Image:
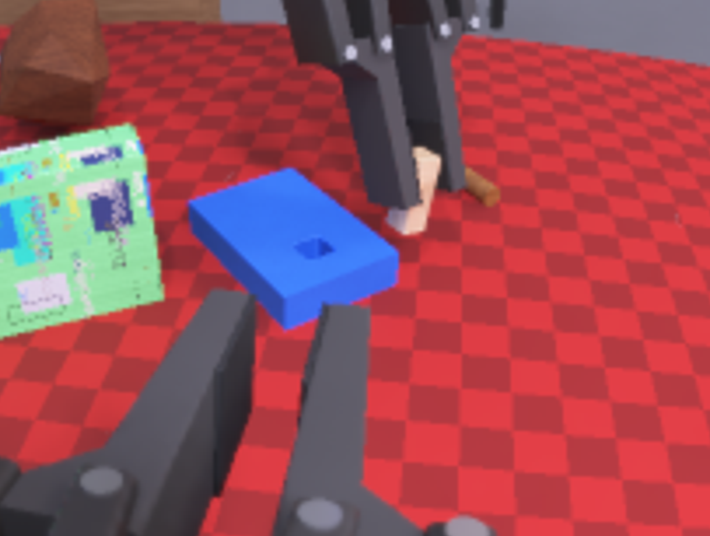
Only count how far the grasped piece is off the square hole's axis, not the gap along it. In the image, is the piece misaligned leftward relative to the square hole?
No

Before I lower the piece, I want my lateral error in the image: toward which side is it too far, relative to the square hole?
The right.

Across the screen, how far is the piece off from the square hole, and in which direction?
33.8 mm to the right

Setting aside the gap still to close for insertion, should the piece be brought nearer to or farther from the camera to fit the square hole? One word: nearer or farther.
nearer

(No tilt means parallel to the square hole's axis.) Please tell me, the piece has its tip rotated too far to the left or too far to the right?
Too far to the left.
